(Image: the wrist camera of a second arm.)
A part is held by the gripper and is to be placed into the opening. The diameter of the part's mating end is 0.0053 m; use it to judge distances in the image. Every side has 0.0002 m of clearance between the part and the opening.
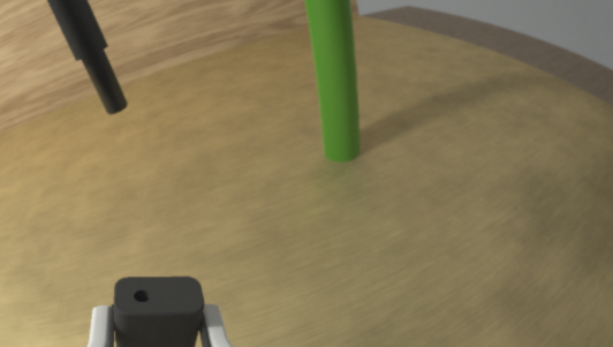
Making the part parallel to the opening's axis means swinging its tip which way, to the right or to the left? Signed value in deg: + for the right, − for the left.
-22.1
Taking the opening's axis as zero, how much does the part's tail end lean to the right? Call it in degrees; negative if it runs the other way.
-22.1
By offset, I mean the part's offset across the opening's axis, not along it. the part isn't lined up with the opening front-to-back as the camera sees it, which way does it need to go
back, away from the camera
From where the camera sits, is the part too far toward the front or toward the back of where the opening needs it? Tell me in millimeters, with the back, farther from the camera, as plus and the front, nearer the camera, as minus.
-6.2 mm
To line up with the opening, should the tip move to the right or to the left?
right
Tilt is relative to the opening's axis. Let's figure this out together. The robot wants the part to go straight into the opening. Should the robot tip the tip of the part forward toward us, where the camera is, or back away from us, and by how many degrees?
Forward toward us, 3.0 degrees.
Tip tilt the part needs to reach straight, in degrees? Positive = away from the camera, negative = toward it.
-3.0°
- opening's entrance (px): (142, 296)
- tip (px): (117, 109)
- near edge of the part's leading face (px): (117, 113)
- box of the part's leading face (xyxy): [107, 104, 127, 114]
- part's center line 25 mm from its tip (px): (69, 5)
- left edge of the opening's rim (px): (133, 296)
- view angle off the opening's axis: 42.1°
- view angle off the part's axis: 72.1°
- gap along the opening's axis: 66.0 mm
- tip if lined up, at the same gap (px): (146, 101)
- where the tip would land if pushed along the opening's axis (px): (122, 309)
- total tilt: 22.3°
